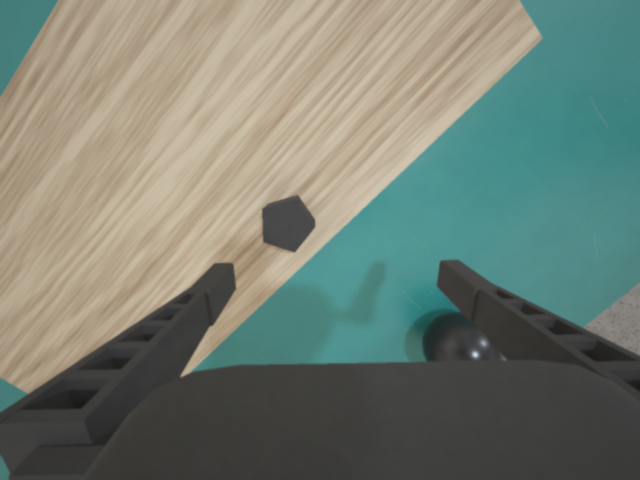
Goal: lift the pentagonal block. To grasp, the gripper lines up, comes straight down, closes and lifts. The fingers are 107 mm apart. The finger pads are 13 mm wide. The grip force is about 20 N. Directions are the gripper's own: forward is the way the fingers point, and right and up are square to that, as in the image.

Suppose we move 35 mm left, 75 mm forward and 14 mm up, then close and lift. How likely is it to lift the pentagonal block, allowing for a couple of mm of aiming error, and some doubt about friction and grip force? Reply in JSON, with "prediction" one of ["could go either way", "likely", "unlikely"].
{"prediction": "likely"}

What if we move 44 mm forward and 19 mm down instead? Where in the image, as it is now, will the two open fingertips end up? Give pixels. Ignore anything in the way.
[256, 275] and [407, 273]

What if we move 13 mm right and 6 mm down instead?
[261, 287] and [460, 284]

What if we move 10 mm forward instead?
[240, 269] and [430, 266]

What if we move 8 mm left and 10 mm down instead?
[222, 294] and [421, 291]

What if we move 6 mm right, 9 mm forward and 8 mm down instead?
[251, 282] and [438, 279]

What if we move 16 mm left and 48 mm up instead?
[190, 183] and [416, 180]

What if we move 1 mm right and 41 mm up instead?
[229, 198] and [450, 196]

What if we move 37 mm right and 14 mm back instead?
[303, 287] and [526, 284]
